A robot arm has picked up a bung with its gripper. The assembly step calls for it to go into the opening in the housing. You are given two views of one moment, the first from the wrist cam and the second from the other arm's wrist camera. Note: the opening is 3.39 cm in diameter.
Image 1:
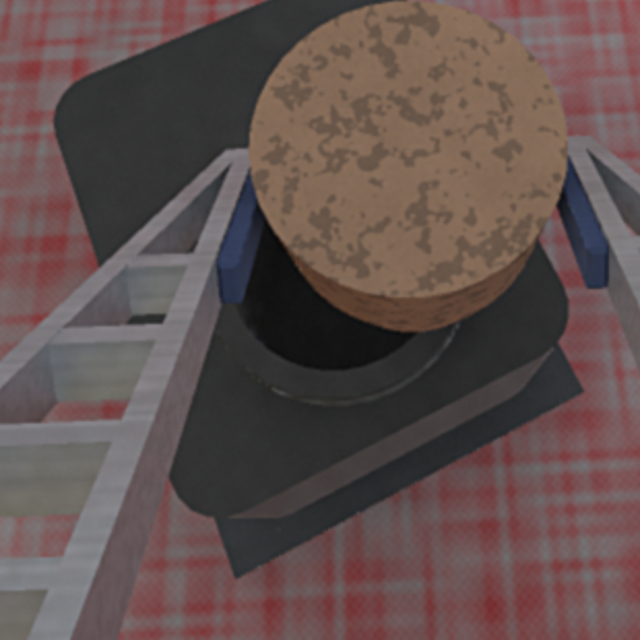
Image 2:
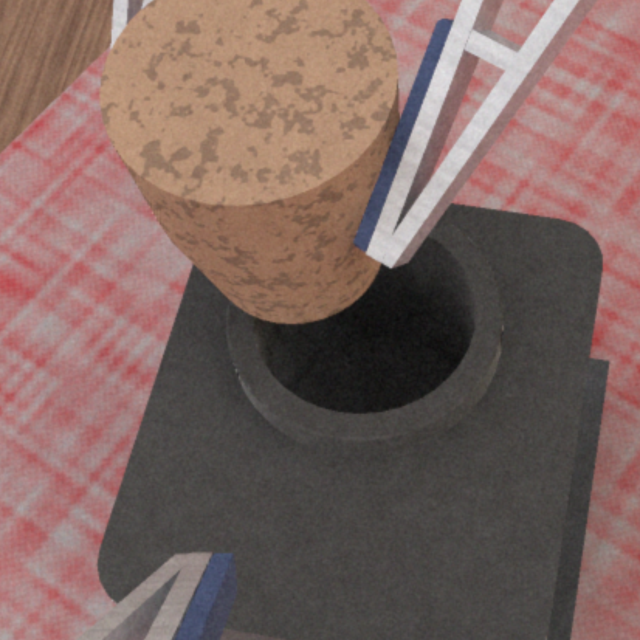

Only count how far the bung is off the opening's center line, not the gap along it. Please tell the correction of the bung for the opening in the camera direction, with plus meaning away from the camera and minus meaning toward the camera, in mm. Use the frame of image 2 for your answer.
-8.7 mm
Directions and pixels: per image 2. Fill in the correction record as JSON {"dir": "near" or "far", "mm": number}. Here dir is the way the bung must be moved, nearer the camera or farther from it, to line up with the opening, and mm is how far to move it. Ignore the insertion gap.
{"dir": "near", "mm": 8.7}
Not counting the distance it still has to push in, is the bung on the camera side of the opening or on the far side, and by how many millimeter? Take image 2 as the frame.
On the far side, 8.7 mm.
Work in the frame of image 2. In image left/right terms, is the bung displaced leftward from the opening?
Yes
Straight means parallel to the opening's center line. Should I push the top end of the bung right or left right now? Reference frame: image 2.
Right
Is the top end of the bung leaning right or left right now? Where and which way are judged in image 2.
Left
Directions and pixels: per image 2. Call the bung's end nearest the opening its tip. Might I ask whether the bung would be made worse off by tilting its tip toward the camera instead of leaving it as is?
No
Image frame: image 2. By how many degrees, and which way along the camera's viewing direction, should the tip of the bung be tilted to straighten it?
2.0° toward the camera
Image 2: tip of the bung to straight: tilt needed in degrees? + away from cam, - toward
-2.0°
